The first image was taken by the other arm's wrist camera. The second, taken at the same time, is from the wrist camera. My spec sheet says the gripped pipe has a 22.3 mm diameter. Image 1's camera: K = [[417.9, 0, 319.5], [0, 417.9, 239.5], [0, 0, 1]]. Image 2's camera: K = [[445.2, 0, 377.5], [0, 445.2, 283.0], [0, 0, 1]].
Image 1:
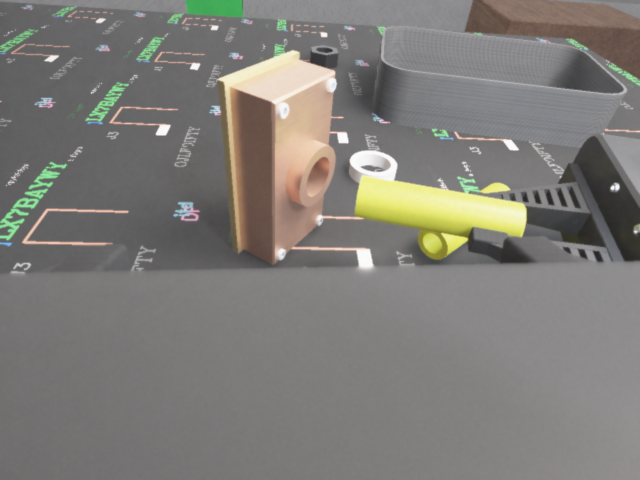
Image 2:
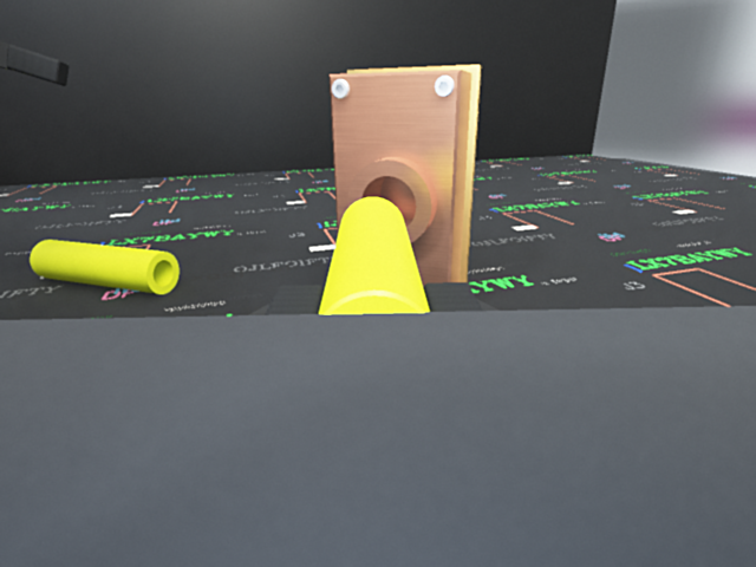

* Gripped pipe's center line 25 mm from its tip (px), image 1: [405, 204]
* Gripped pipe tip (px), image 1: [358, 196]
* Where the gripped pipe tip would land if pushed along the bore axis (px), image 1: [320, 179]
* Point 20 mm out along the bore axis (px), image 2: [370, 216]
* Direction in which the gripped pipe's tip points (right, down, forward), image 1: [-0.97, -0.19, 0.12]
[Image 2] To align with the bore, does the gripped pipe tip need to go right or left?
Left
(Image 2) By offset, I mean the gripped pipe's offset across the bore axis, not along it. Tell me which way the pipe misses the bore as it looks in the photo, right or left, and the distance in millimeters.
Right, 3 millimeters
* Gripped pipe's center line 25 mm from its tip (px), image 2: [373, 251]
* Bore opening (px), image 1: [318, 176]
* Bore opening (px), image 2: [388, 205]
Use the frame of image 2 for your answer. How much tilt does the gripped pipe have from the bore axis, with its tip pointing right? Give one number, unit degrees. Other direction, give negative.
-21
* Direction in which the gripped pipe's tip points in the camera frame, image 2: [-0.02, -0.37, 0.93]
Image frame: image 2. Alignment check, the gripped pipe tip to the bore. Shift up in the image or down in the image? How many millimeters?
3 mm up
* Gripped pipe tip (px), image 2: [372, 229]
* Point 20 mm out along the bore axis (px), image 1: [349, 190]
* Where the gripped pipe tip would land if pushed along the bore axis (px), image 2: [394, 213]
